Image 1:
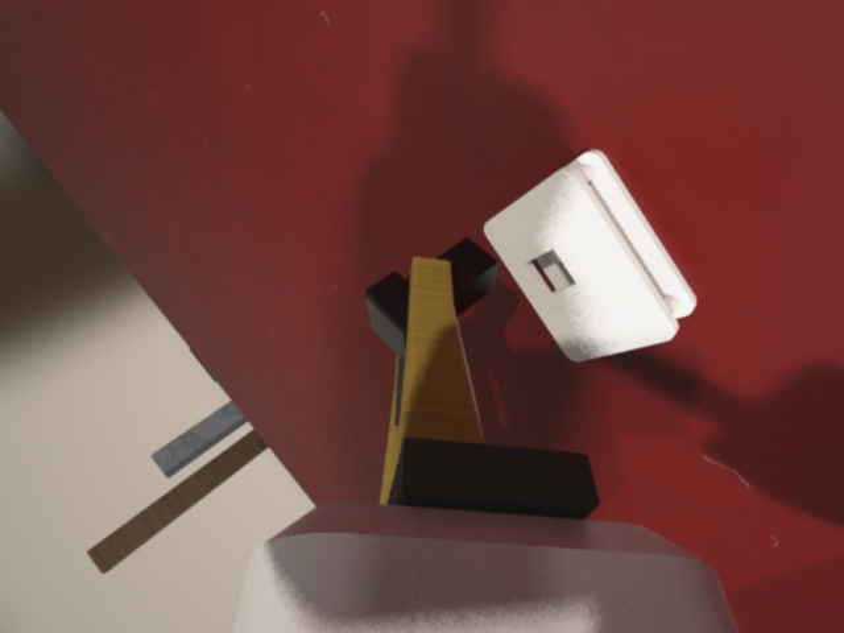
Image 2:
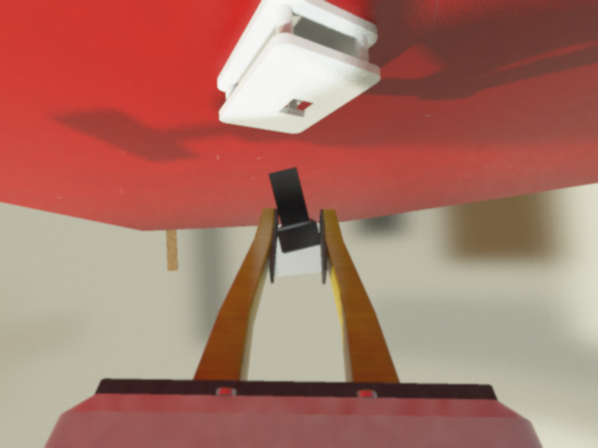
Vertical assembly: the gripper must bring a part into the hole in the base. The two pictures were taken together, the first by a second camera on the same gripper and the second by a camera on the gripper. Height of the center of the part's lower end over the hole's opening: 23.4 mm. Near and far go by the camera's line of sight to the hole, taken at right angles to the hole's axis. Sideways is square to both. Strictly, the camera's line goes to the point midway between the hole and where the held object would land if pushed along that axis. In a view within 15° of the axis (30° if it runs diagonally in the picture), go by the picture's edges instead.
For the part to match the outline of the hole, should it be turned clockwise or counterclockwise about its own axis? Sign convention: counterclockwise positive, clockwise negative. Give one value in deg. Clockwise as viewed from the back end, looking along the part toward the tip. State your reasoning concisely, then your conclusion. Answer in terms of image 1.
Across its tip, its midline runs from (465, 251) to (496, 276)
Matched to the hole, that would run from (468, 245) to (492, 281)
So it's rolled about 32° counterclockwise
Final answer: -32

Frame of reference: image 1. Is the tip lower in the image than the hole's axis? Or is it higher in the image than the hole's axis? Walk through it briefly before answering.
Tip at (480, 263), hole at (550, 273)
Gap along the axis ≈ 23.4 mm
Pushed straight in, it lands at (524, 231)
Its miss has a component of 48.8 px up in the image
Scale that way ≈ 3.02 px/mm
Offset = 48.8 / 3.02 = 16.2 mm
Final answer: Higher

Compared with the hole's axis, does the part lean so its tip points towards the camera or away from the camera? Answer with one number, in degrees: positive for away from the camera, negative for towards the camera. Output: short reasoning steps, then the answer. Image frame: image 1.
Tip at (480, 263)
30 mm back along its center line: (404, 318)
If it were straight, that would be at (413, 313)
The difference has a component of 12.0 px away from the camera
At about 1.9 px/mm, that's 12.0 / 1.9 = 6.3 mm
Its back end leans asin(6.3 / 30) = 12° that way, so its tip points towards the camera
Final answer: -12
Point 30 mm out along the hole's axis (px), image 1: (497, 319)
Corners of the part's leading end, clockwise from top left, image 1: (467, 236), (498, 261), (494, 289), (464, 264)
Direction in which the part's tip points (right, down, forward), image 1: [0.76, -0.55, 0.35]
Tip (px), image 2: (282, 171)
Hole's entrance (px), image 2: (299, 108)
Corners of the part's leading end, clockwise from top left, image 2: (268, 173), (296, 166), (296, 170), (270, 176)
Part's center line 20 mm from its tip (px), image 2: (293, 213)
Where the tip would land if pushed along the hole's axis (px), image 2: (279, 122)

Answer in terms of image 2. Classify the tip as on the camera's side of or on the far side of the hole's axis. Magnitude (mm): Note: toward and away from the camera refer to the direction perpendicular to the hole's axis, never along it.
13.8 mm to the far side

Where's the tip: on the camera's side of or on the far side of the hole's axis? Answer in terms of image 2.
Far side
